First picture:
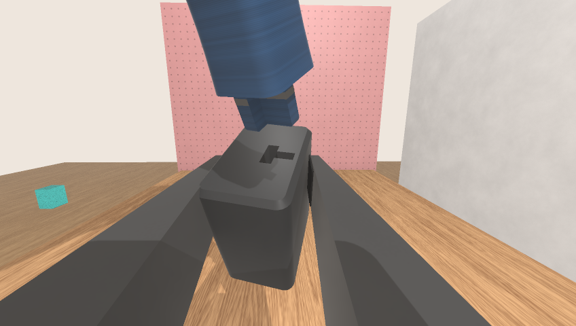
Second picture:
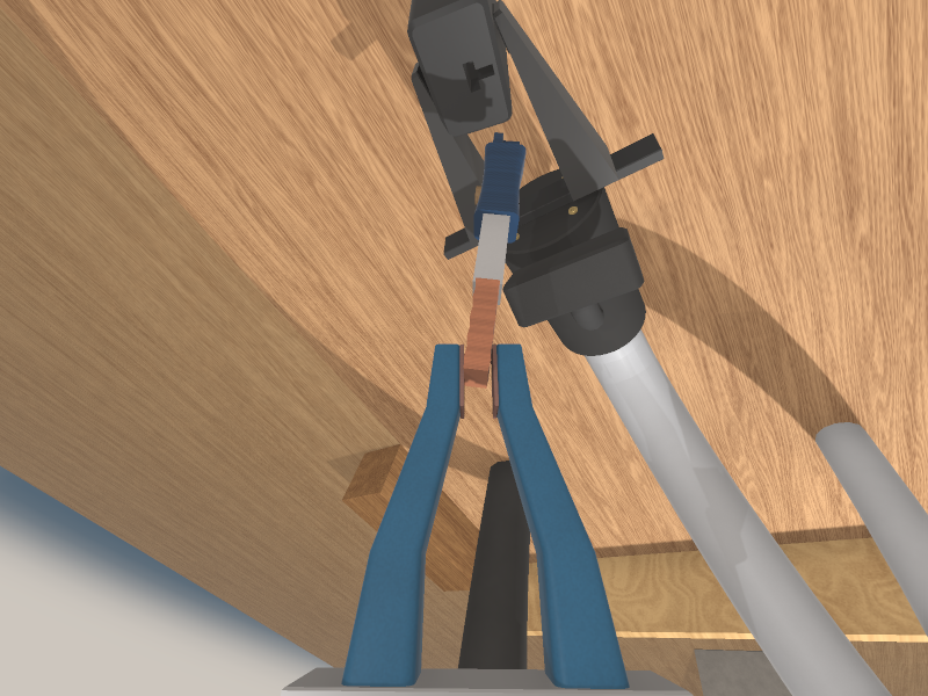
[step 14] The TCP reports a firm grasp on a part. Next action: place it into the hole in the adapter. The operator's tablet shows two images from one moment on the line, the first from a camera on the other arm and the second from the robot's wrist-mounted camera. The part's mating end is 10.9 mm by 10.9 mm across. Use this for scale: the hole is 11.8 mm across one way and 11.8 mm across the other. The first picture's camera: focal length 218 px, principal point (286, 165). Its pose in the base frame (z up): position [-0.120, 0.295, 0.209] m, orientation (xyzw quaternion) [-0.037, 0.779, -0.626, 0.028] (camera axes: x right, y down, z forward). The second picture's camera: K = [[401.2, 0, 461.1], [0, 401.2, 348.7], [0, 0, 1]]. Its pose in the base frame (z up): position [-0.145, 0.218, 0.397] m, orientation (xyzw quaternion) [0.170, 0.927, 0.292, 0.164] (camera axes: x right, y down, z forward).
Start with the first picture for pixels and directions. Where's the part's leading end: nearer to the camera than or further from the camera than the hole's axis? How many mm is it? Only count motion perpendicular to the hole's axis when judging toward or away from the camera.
nearer, 19.4 mm
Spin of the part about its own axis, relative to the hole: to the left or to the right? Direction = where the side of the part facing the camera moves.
left
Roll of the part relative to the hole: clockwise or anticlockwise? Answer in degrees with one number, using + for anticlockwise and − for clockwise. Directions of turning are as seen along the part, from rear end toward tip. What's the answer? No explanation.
-17
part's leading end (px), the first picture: (276, 121)
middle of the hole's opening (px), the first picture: (278, 154)
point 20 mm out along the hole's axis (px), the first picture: (275, 104)
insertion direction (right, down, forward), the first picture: [0.04, 0.79, 0.62]
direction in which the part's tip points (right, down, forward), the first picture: [0.21, 0.76, 0.62]
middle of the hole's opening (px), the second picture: (480, 74)
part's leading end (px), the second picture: (506, 144)
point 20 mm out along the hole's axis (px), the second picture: (480, 101)
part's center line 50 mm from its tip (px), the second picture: (494, 238)
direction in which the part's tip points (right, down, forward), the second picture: [0.14, -0.91, 0.39]
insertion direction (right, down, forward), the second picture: [0.00, -0.87, 0.49]
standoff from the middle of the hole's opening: 23.6 mm
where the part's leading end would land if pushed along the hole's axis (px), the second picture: (504, 111)
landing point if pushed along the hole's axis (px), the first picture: (281, 190)
